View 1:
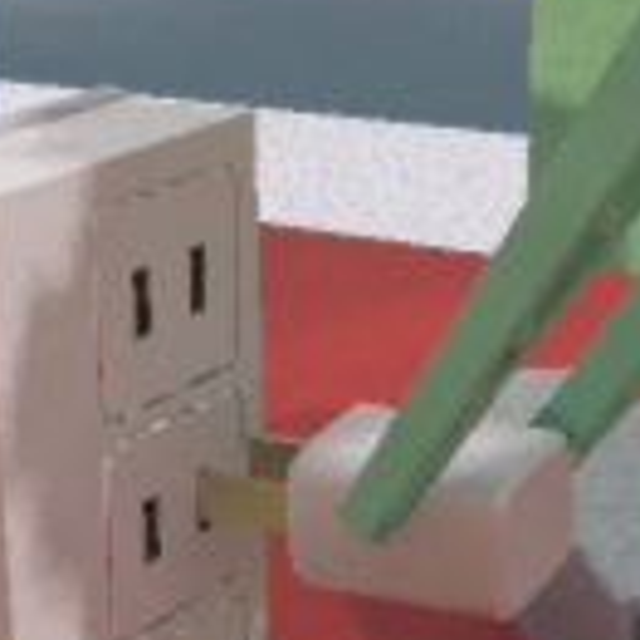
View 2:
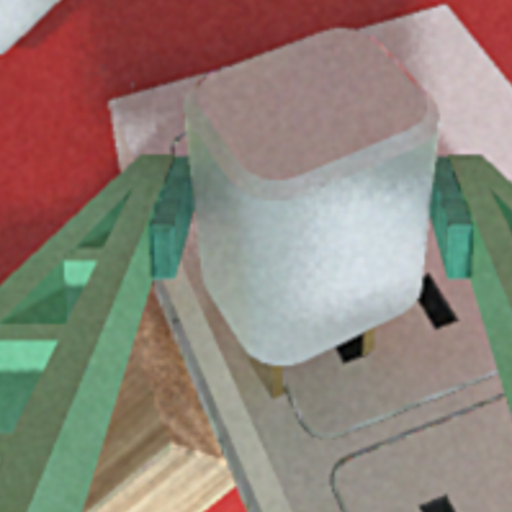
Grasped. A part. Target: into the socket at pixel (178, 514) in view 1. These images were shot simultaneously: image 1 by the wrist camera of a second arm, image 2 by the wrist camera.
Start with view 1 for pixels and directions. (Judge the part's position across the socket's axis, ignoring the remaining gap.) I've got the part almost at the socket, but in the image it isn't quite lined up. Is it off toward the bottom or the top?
top
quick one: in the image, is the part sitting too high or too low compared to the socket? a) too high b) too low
a
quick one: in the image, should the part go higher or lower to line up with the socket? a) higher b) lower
b
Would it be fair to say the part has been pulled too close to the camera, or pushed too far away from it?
pushed
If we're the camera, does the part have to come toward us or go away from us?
toward us
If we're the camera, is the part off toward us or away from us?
away from us
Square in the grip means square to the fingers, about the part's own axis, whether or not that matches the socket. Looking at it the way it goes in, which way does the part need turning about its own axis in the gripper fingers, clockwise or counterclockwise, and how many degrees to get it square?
30° clockwise
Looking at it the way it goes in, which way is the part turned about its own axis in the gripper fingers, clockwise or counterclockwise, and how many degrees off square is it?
30° counterclockwise
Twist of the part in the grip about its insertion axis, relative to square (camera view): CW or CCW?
CCW
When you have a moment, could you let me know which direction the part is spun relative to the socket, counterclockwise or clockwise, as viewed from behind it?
Counterclockwise
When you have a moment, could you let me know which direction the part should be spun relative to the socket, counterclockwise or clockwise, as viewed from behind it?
Clockwise
